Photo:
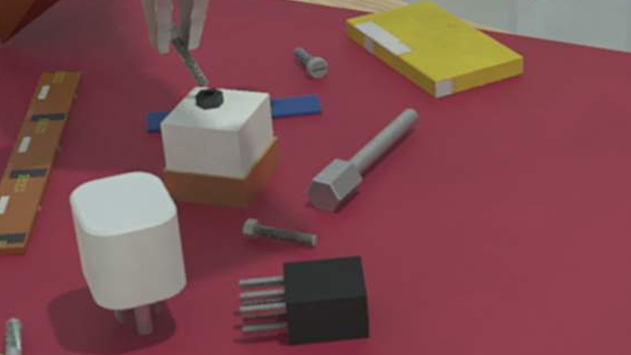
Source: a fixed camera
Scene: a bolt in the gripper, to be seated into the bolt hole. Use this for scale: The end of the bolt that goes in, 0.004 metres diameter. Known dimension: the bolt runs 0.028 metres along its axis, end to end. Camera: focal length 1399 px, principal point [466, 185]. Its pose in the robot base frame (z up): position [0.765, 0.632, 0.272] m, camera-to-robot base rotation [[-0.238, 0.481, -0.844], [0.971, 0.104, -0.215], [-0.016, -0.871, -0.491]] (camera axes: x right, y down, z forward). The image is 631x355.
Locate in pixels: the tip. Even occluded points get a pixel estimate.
[203, 84]

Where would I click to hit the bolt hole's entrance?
[208, 93]

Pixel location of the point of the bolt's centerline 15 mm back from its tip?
[185, 54]

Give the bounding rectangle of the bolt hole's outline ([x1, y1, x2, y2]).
[202, 91, 214, 96]

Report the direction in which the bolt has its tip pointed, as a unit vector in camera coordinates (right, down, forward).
[0.38, 0.74, 0.56]

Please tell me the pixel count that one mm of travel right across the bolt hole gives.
2.6

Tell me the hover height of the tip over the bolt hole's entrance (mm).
1.8

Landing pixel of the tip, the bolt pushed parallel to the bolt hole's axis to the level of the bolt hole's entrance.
[204, 89]

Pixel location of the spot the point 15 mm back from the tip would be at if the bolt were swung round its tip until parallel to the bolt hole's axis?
[199, 49]

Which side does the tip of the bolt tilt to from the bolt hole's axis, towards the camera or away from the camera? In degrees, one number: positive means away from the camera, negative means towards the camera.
3

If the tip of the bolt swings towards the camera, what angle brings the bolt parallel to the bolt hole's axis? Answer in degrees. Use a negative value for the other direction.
3

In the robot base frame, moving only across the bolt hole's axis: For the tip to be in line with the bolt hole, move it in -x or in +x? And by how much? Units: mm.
3.5 mm +x

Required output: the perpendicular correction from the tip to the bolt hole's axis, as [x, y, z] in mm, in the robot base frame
[3.5, 3.5, 0.0]

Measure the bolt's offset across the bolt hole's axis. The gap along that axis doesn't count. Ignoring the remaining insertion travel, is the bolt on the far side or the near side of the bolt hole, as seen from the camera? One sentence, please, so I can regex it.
It is on the far side.

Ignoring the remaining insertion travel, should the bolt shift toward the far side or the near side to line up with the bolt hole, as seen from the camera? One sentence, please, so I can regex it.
It should shift toward the near side.

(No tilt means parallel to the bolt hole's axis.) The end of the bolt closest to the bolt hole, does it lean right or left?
It leans right.

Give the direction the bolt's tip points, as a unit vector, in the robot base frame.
[-0.21, 0.32, -0.92]

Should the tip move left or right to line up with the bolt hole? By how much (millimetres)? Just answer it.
1.6 mm right

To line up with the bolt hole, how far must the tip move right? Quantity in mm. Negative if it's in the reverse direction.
1.6
